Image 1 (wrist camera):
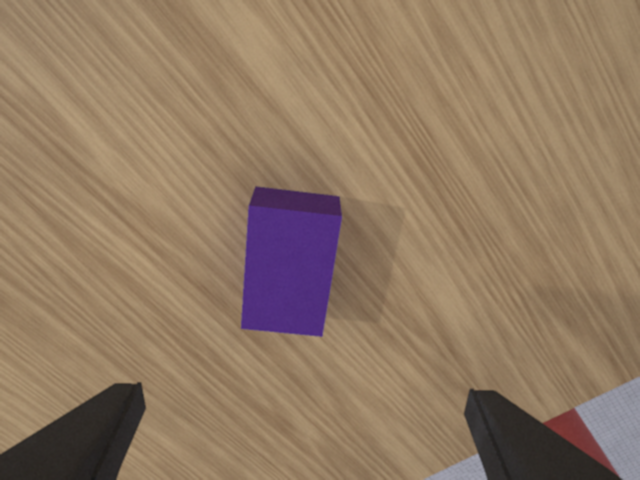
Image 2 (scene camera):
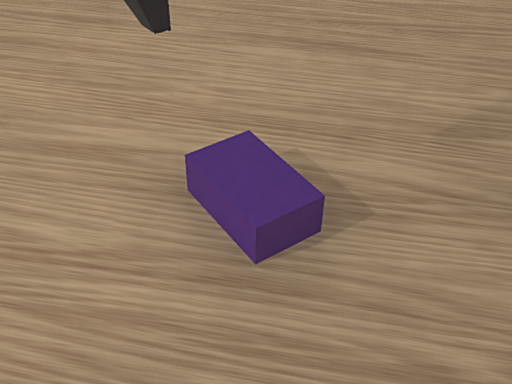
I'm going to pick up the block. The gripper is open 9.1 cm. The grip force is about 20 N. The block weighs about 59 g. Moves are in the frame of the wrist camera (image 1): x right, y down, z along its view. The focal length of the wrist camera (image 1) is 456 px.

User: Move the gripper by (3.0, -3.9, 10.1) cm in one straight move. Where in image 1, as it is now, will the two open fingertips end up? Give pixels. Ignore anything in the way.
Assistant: (281, 249) and (461, 253)

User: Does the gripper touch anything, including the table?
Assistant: Yes

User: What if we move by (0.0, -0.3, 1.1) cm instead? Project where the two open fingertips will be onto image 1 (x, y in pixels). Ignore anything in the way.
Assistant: (157, 373) and (455, 379)

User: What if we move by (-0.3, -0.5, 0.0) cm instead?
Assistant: (133, 378) and (455, 384)

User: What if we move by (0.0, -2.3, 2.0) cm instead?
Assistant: (167, 304) and (446, 310)

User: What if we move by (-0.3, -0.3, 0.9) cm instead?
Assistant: (146, 373) and (448, 379)
